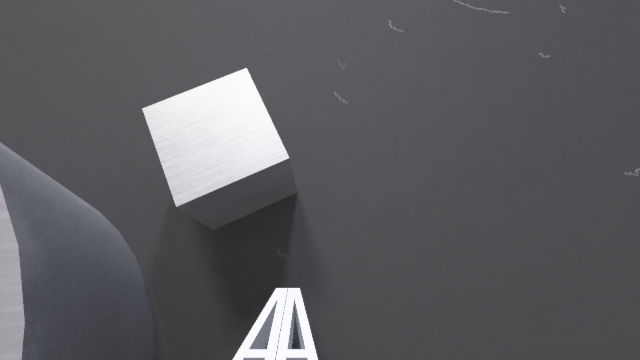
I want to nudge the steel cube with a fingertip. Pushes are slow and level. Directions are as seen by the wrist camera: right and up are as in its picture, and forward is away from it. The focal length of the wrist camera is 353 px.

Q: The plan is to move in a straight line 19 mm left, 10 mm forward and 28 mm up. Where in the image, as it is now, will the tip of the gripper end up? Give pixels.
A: (230, 194)

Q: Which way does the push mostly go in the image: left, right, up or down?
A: up

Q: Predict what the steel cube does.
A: It slides, and turns clockwise by about 15° (seen from above).
